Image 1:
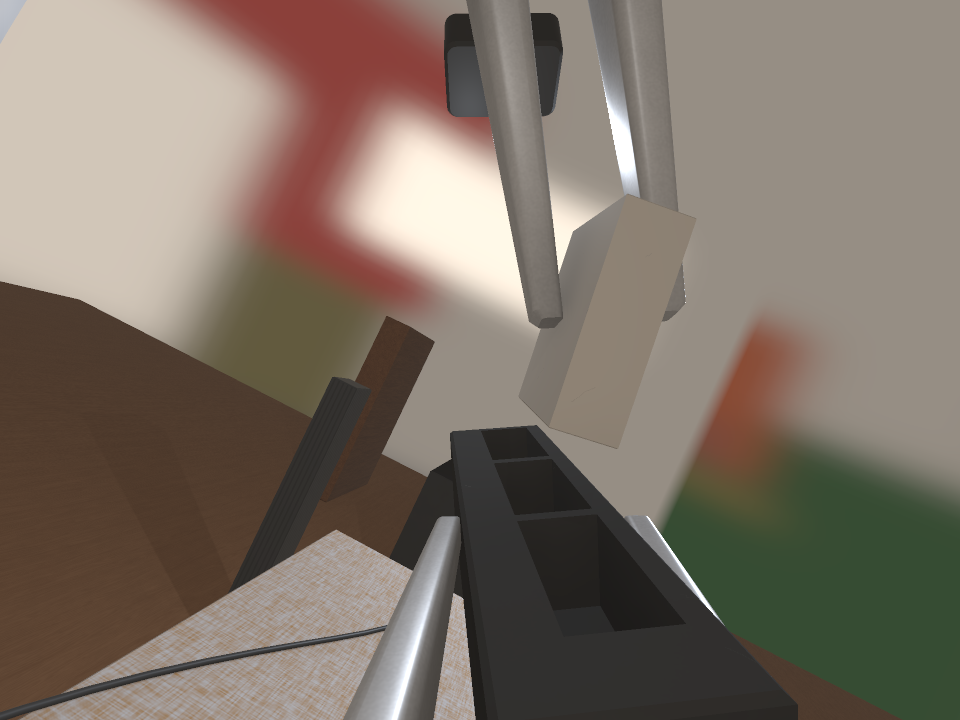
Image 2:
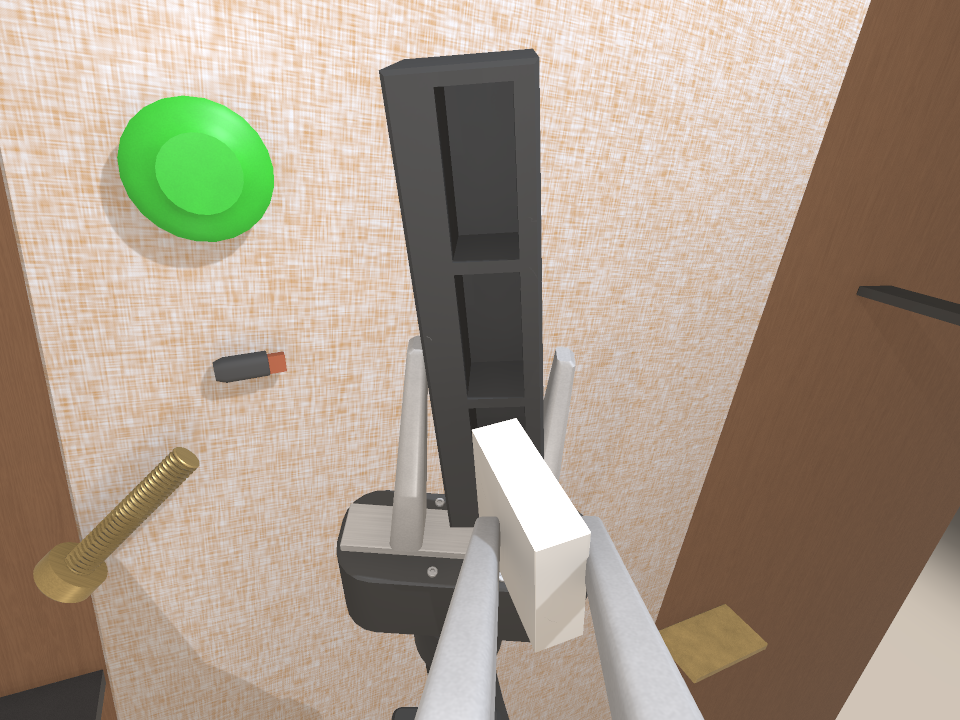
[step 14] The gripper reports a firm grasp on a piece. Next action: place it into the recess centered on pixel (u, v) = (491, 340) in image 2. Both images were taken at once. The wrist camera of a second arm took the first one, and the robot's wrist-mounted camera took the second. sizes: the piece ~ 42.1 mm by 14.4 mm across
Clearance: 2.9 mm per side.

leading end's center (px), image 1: (559, 419)
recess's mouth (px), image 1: (536, 482)
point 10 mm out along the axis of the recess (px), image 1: (534, 450)
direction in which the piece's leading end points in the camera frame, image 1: [-0.31, 0.95, 0.05]
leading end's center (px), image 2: (496, 474)
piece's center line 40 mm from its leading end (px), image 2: (549, 574)
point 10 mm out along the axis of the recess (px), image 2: (490, 357)
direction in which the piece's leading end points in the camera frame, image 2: [-0.32, -0.49, 0.81]
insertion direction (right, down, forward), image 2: [0.04, -0.54, 0.84]
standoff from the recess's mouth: 26.4 mm
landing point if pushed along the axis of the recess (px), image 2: (497, 421)
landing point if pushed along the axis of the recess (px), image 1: (564, 528)

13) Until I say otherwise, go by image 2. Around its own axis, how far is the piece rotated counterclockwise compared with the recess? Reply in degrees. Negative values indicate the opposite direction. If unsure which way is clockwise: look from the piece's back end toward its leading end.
-1

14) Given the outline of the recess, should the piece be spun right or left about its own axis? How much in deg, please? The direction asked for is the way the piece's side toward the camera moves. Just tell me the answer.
left, 1°

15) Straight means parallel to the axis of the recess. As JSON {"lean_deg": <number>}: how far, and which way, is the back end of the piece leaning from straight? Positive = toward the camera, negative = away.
{"lean_deg": 2}

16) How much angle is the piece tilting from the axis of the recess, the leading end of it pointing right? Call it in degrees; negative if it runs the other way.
-21

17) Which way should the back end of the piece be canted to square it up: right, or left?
It should be canted left.

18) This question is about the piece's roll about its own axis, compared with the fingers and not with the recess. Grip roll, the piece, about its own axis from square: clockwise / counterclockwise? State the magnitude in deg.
0°

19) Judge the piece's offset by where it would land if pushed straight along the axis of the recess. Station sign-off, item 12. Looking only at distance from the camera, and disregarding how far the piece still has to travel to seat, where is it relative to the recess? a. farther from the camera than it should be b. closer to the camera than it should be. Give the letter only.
a

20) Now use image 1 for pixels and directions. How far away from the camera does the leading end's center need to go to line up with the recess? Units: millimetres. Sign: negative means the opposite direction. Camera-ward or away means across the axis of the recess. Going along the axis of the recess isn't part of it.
33.9

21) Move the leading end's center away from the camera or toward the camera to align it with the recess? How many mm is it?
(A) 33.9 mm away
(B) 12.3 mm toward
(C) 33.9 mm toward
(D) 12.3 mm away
A
